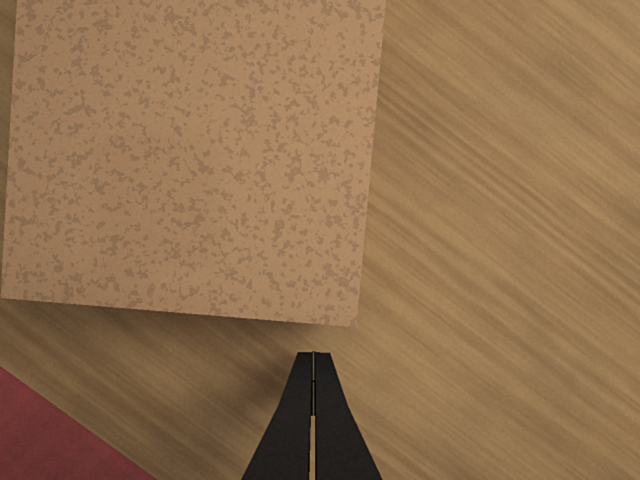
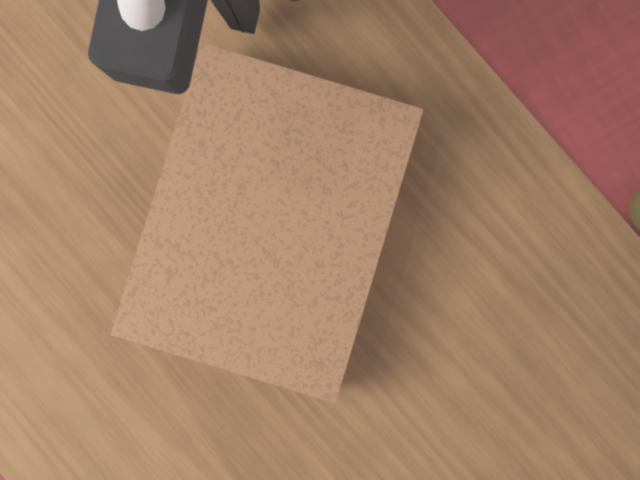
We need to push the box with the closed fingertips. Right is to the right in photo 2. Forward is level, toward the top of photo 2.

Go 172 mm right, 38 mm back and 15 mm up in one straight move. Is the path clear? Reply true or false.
true
